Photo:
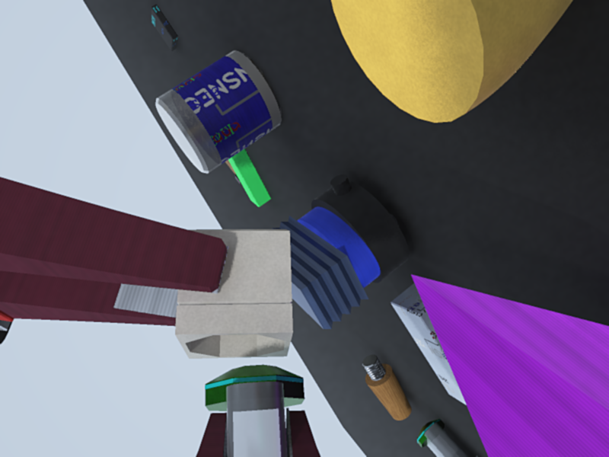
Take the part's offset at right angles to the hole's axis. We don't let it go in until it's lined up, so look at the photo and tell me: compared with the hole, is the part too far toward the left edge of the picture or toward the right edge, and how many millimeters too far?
Toward the right edge, 5.1 mm
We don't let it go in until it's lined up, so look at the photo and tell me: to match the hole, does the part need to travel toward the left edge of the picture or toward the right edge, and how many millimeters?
Toward the left edge, 5.1 mm
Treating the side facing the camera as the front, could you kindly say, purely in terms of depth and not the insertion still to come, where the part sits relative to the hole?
Behind it
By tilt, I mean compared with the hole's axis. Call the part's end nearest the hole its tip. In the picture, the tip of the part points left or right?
left
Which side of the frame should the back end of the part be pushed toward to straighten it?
Left
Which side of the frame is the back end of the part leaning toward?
Right
